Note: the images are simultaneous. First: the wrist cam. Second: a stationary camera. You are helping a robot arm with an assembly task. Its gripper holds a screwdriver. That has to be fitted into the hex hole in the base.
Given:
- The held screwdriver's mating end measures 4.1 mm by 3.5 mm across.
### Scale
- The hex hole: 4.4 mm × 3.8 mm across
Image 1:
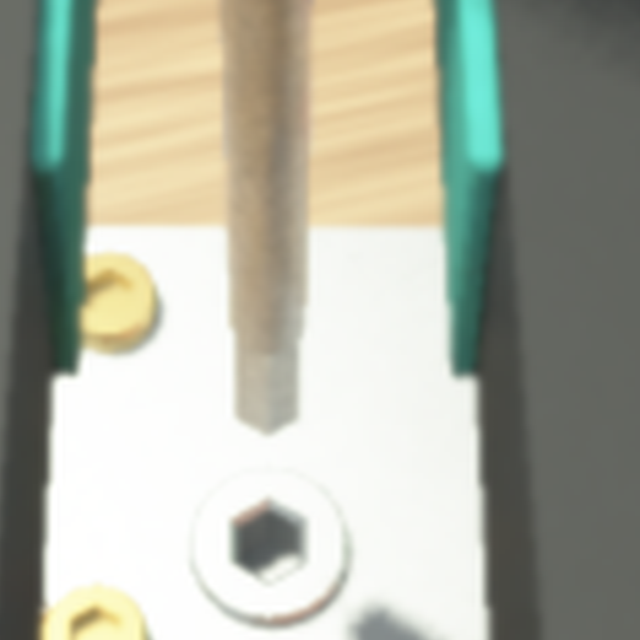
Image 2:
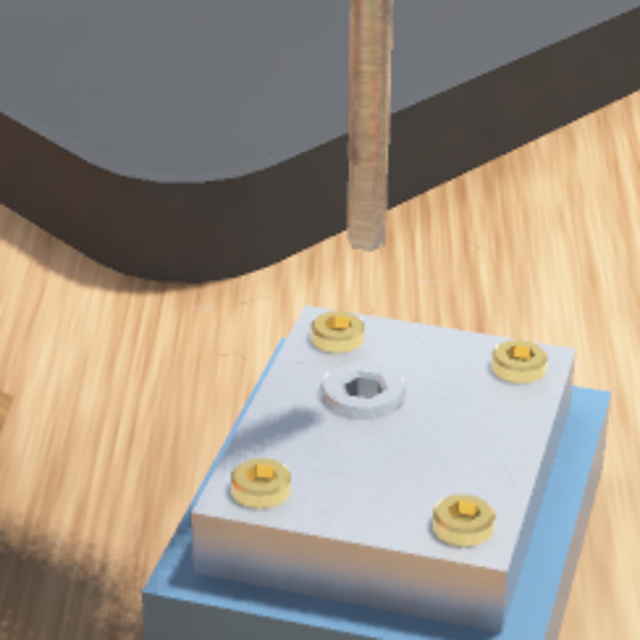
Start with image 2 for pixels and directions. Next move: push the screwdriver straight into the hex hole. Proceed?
Yes. It's lined up and straight, so guide it straight in.
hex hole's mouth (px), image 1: (268, 540)
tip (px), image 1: (267, 404)
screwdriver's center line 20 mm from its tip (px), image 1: (267, 221)
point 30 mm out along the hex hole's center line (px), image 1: (269, 294)
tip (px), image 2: (366, 243)
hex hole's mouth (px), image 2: (363, 384)
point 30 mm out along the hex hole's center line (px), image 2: (369, 138)
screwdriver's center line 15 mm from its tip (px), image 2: (369, 113)
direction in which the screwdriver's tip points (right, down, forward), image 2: [-0.02, 0.85, 0.53]
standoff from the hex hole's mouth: 17.7 mm
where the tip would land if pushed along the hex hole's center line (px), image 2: (362, 384)
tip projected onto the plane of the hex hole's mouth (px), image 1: (267, 542)
